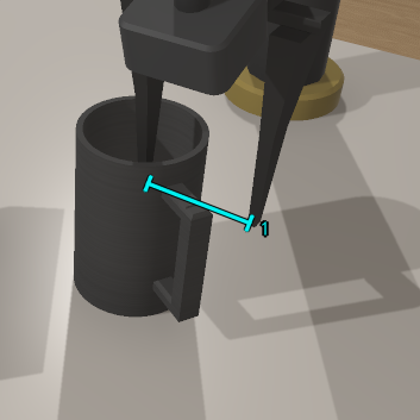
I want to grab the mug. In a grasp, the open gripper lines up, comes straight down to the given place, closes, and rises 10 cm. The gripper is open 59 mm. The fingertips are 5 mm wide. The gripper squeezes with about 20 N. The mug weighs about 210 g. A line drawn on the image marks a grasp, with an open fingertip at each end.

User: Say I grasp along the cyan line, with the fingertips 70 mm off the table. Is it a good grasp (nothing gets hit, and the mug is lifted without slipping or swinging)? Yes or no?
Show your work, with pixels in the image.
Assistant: Open fingertips: [148, 183] and [249, 223]
Way in: clear.
The fingers overlap it by 31 mm from their tips.
Width at the pads: 4 mm
Once gripped, the pads press on it head-on.
Weight: about 210 g
Center of mass: [141, 222], 27 mm horizontally from the middle of where it's gripped
The pads can hold that.
Answer: Yes
